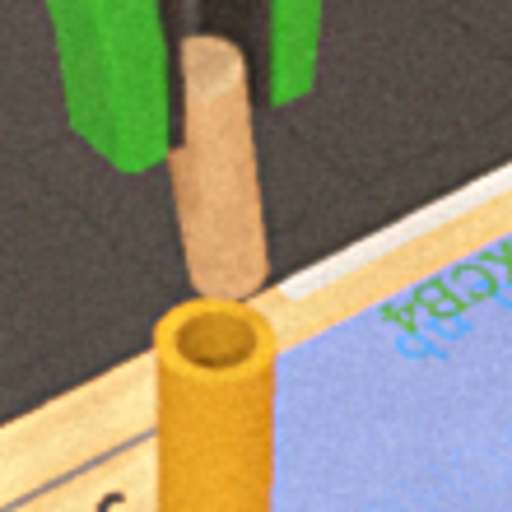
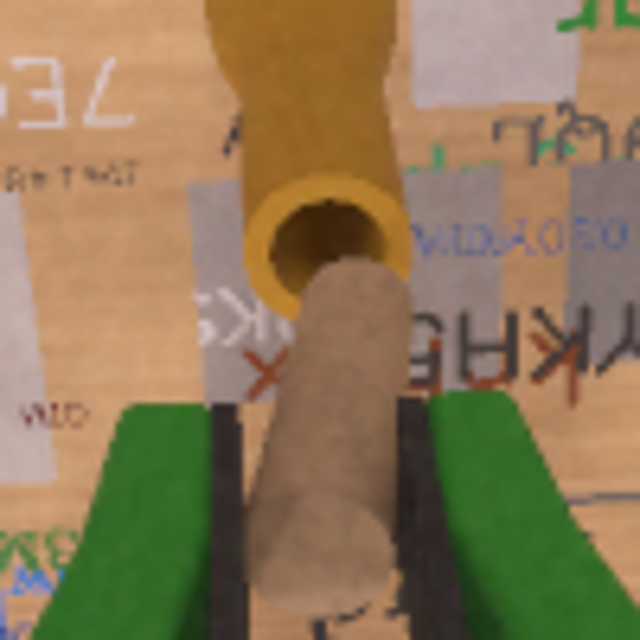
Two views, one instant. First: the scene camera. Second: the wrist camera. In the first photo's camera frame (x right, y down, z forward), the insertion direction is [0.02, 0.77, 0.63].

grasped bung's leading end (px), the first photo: (228, 271)
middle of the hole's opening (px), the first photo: (216, 340)
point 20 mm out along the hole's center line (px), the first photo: (217, 236)
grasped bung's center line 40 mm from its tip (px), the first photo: (197, 70)
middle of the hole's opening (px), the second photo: (328, 253)
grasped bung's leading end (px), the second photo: (357, 308)
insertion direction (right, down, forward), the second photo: [-0.08, -0.51, 0.85]
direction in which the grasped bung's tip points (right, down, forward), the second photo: [0.07, -0.52, 0.85]
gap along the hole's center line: 12 mm
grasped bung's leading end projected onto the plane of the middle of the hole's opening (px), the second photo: (350, 252)
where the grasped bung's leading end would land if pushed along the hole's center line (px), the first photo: (228, 334)

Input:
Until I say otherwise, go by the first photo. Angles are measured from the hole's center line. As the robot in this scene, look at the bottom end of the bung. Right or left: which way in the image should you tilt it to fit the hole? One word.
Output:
left

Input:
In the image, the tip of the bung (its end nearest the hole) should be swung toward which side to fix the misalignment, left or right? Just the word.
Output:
left

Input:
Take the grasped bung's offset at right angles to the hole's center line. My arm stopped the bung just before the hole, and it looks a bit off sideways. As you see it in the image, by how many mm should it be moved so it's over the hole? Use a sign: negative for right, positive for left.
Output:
+2 mm

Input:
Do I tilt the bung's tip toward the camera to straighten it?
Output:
Yes.

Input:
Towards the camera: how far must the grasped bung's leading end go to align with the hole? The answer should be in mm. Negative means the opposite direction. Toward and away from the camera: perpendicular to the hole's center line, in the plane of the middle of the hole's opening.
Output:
1
